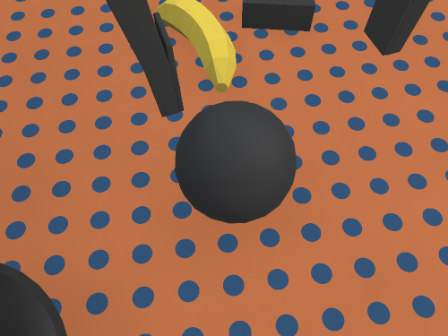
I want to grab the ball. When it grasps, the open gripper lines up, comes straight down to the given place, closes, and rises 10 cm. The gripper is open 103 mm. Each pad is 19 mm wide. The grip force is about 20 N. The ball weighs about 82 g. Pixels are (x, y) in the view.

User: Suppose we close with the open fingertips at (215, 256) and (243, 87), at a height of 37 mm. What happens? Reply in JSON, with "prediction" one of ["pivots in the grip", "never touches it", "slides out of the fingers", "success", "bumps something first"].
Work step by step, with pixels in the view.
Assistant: Way in: clear.
The fingers overlap it by 27 mm from their tips.
Width at the pads: 61 mm
Once gripped, the pads press on it about 10° from head-on.
Weight: about 82 g
Center of mass: (235, 163), 2 mm horizontally from the middle of where it's gripped
The pads can hold that.
Answer: {"prediction": "success"}
